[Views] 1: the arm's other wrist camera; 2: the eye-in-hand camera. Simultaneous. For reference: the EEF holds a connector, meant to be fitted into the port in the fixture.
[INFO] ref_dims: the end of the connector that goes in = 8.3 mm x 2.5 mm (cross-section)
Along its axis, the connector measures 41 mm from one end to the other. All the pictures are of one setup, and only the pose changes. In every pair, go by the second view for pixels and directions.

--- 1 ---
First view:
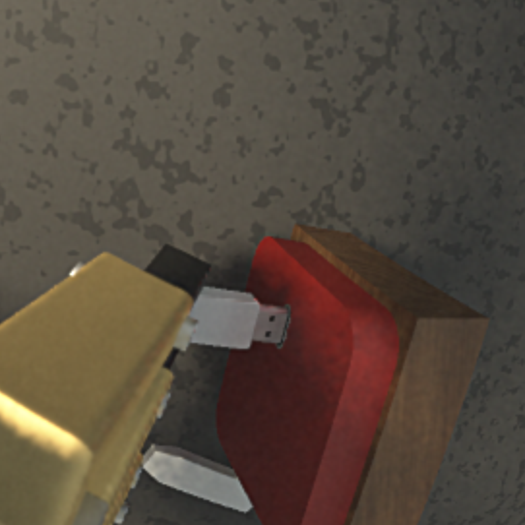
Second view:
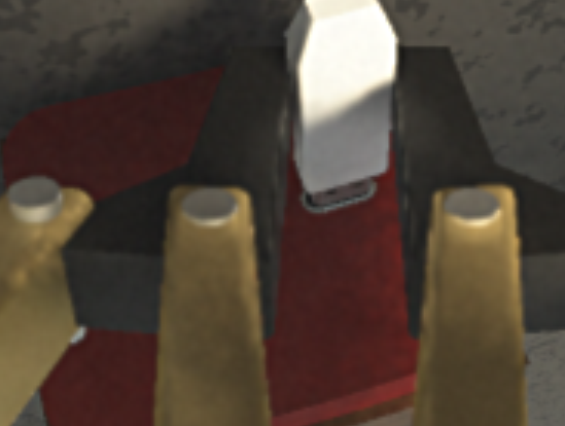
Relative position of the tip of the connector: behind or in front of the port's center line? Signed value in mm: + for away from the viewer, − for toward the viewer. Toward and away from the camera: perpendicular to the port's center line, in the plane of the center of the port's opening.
0
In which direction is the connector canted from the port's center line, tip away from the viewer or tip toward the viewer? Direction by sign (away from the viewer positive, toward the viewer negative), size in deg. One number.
0
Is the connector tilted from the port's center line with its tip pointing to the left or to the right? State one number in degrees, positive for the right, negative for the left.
0
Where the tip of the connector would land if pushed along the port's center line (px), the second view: x=341, y=192

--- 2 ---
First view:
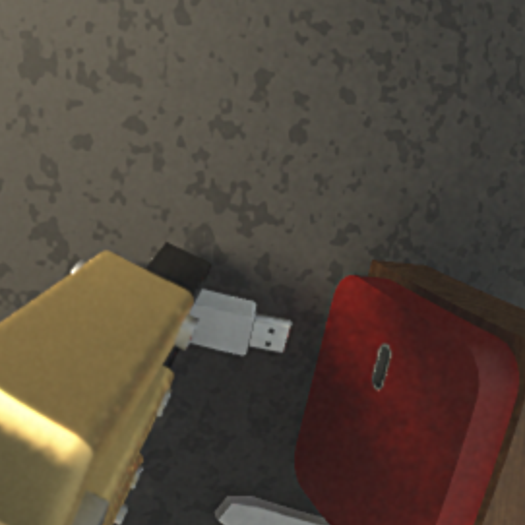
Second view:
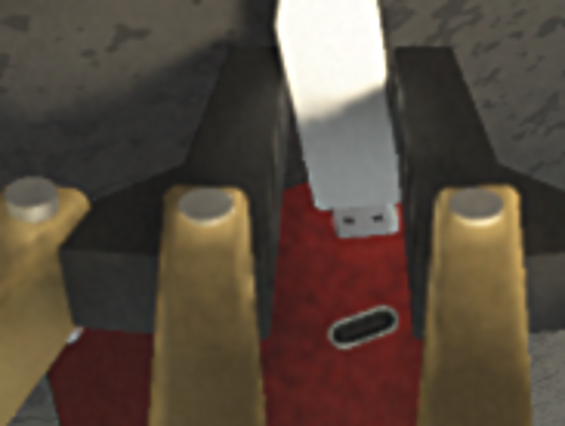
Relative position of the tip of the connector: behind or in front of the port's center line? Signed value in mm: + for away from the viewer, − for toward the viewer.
7
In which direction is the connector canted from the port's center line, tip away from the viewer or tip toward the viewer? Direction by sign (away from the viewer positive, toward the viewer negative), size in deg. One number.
-17
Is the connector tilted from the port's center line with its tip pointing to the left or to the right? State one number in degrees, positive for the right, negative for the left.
9
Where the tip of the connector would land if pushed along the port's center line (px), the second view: x=364, y=281

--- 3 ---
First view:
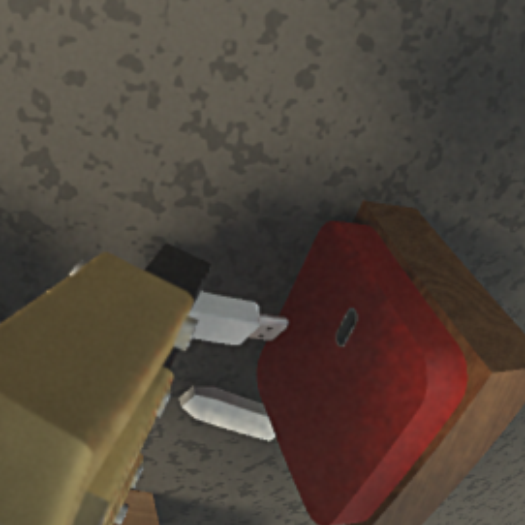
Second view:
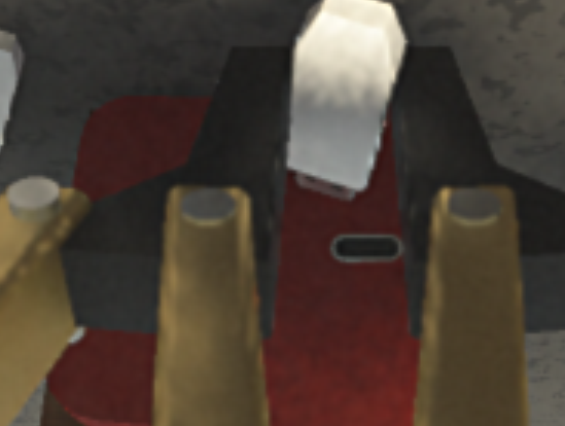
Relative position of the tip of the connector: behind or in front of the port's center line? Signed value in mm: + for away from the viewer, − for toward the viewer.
4
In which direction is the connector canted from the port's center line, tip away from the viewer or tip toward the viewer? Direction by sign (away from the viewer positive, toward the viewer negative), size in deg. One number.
0
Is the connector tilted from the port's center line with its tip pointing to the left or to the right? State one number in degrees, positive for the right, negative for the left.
-5
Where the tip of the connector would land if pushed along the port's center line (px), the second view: x=326, y=220

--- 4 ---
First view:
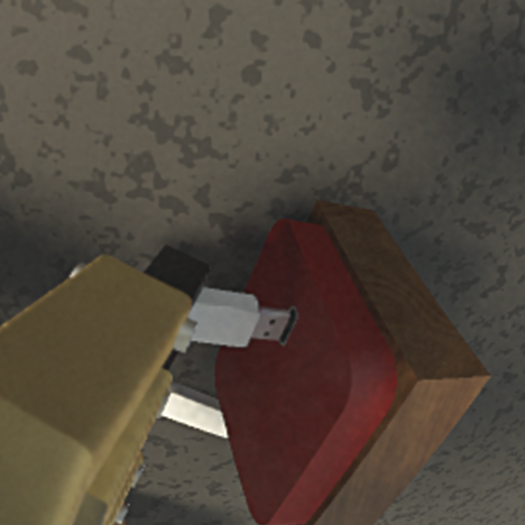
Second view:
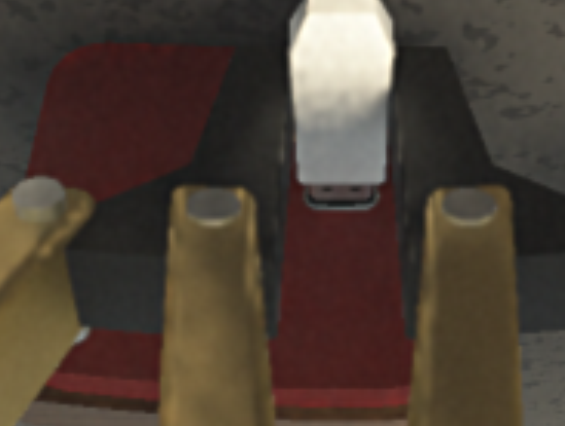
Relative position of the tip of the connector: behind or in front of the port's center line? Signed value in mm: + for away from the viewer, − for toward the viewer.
0
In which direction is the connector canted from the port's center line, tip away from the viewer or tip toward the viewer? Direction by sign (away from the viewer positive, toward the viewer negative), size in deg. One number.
0
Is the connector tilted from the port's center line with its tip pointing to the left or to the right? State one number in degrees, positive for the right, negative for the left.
0
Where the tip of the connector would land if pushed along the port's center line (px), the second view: x=341, y=195
